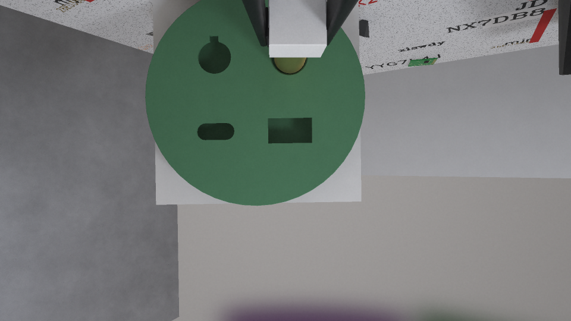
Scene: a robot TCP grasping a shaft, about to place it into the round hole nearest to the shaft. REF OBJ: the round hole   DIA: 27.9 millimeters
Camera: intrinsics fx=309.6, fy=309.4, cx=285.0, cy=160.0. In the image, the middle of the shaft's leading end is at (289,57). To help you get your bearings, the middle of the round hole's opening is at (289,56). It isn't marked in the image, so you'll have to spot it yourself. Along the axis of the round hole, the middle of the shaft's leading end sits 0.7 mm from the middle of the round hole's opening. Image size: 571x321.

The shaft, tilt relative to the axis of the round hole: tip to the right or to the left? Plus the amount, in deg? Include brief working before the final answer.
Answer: Tip at (289,57)
50 mm back along its center line: (294,34)
If it were straight, that would be at (291,31)
The difference has a component of 2.8 px to the right
At about 1.6 px/mm, that's 2.8 / 1.6 = 1.7 mm
Its rear end leans asin(1.7 / 50) = 2° that way, so its tip points to the left
Answer: 2° left

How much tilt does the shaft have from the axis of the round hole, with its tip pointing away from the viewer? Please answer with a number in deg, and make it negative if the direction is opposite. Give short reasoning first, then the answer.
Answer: Tip at (289,57)
50 mm back along its center line: (294,34)
If it were straight, that would be at (291,31)
The difference has a component of 2.7 px toward the viewer
At about 1.6 px/mm, that's 2.7 / 1.6 = 1.7 mm
Its rear end leans asin(1.7 / 50) = 2° that way, so its tip points away from the viewer
Answer: 2

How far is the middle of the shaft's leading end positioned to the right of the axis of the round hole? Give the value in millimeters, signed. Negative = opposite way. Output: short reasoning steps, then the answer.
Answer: Tip at (289,57), round hole at (289,56)
Gap along the axis ≈ 0.7 mm
Pushed straight in, it lands at (289,57)
Its miss has a component of 0.8 px to the right
Scale that way ≈ 1.27 px/mm
Offset = 0.8 / 1.27 = 0.6 mm
Answer: 0.6

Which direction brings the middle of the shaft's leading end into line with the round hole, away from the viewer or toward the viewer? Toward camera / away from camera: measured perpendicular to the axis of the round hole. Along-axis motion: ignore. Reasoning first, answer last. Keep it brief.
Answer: Tip at (289,57), round hole at (289,56)
Gap along the axis ≈ 0.7 mm
Pushed straight in, it lands at (289,57)
Its miss has a component of 1.6 px toward the viewer
Scale that way ≈ 1.27 px/mm
Offset = 1.6 / 1.27 = 1.3 mm
Answer: away
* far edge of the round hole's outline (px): (290,38)
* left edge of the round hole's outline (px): (271,55)
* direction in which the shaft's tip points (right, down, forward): [-0.04, -0.04, 1.00]
